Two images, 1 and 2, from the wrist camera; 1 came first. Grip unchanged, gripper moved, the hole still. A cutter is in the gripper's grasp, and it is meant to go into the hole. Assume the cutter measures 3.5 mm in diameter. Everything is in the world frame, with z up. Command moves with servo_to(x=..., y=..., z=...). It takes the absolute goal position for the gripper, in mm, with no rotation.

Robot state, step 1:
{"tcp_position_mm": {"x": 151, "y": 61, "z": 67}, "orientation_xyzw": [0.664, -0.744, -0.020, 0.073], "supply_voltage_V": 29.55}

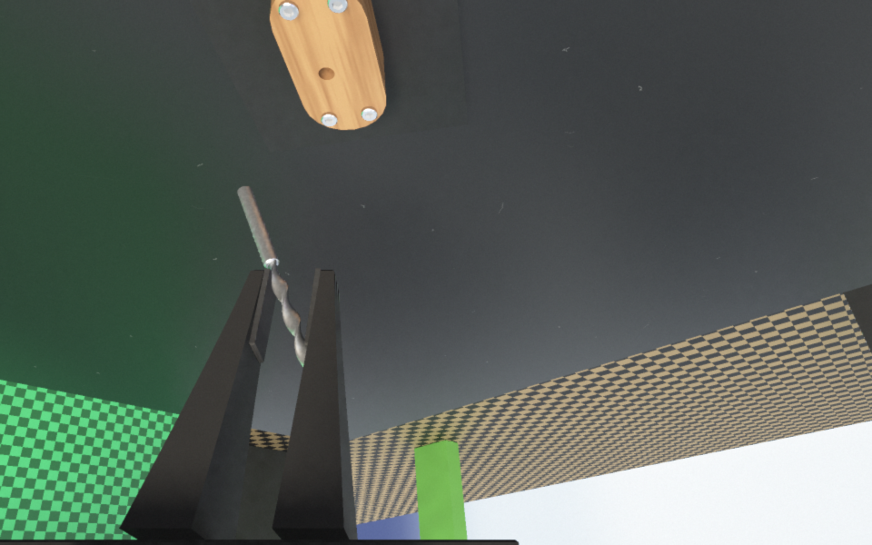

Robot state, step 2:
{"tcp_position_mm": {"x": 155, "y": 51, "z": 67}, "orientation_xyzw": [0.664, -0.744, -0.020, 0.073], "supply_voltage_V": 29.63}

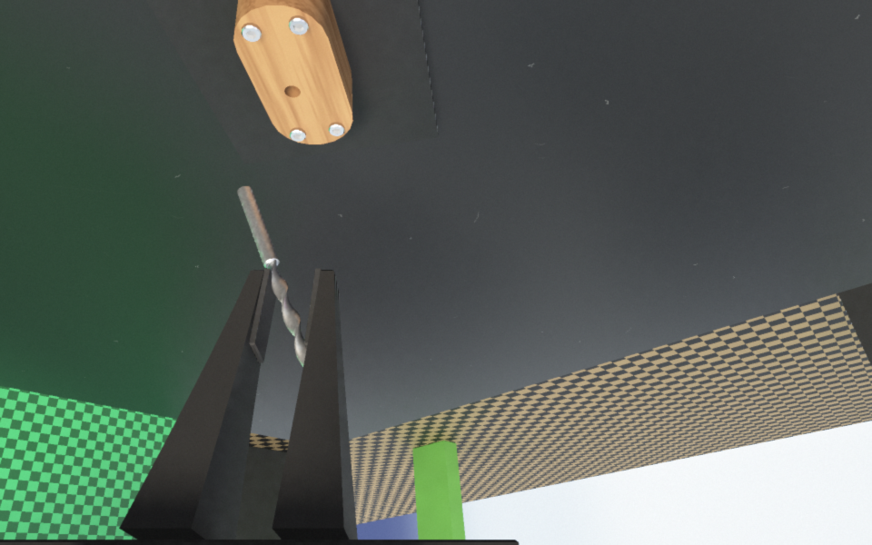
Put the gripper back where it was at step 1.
servo_to(x=151, y=61, z=67)
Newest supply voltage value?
29.63 V
